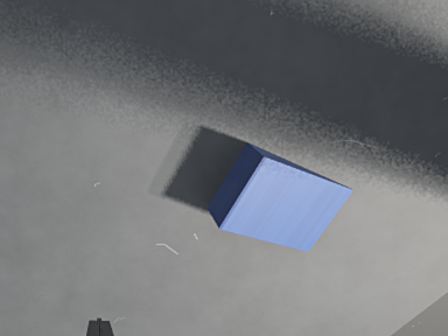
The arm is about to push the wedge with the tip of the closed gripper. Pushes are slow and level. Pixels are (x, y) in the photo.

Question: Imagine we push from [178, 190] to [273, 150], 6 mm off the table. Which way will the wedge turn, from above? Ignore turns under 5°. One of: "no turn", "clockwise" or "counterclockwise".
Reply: clockwise

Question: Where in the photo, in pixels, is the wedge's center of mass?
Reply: [269, 198]

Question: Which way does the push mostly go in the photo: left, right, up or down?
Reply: right
